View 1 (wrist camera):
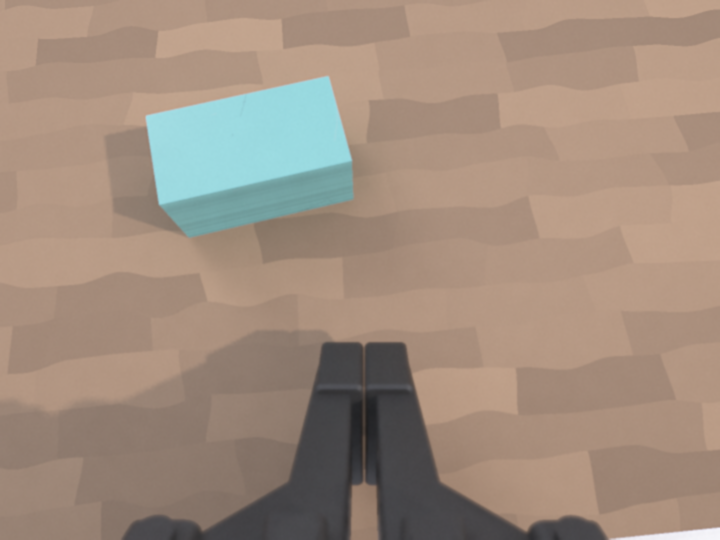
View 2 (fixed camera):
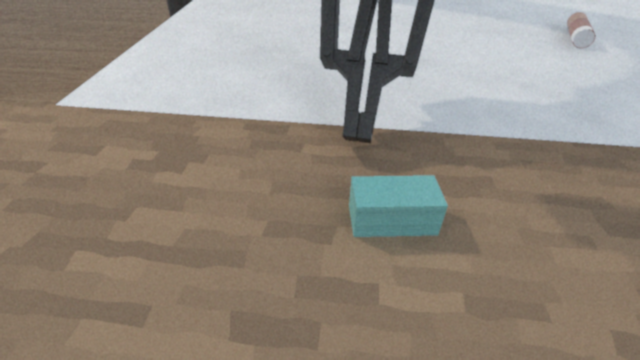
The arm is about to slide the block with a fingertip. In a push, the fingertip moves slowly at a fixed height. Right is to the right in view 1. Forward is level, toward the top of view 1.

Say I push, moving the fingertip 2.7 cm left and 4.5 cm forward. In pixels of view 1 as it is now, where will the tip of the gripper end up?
[236, 172]

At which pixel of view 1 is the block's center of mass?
[255, 160]

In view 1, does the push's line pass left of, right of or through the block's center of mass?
Left of it

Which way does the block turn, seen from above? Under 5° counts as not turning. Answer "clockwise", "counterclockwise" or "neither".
clockwise
